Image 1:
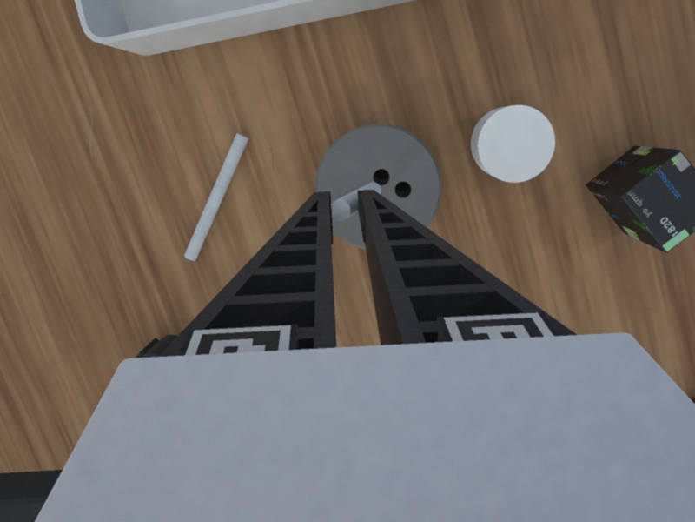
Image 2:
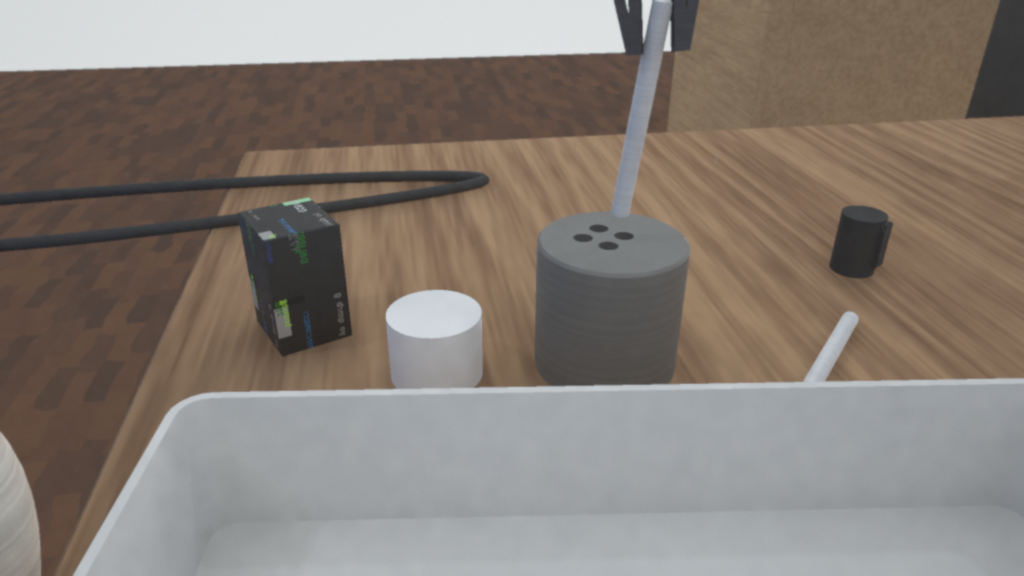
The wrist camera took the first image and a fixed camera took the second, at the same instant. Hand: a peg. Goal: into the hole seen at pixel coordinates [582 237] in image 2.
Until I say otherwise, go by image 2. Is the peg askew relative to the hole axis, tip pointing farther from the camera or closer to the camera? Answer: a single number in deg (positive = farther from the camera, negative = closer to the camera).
+1

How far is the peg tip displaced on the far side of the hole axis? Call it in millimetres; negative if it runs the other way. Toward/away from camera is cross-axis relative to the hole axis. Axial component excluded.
-1.1

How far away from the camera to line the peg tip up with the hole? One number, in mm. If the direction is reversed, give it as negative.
+1.1

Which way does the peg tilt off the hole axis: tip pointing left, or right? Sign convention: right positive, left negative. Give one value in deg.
-6

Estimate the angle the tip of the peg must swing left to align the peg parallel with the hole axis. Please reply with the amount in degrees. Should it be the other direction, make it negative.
-6

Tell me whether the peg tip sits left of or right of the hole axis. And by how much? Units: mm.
right, 12.7 mm
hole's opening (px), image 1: [402, 189]
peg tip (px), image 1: [373, 190]
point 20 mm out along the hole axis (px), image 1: [403, 194]
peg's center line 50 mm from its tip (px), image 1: [352, 202]
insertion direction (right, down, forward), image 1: [0.07, -0.22, 0.97]
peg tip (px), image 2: [619, 213]
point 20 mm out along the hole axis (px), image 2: [585, 186]
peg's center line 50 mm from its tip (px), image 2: [648, 73]
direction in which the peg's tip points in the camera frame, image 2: [-0.11, 0.85, 0.51]
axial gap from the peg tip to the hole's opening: 10.8 mm
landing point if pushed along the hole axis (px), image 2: [617, 241]
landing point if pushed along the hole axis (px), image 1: [374, 187]

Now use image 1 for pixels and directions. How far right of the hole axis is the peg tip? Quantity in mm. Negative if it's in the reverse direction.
-12.7

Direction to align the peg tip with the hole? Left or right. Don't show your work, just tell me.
right

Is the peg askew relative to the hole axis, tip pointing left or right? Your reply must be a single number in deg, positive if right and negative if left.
+6

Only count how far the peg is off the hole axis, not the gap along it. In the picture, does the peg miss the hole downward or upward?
It misses upward in the picture.

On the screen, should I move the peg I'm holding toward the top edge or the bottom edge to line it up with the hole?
bottom
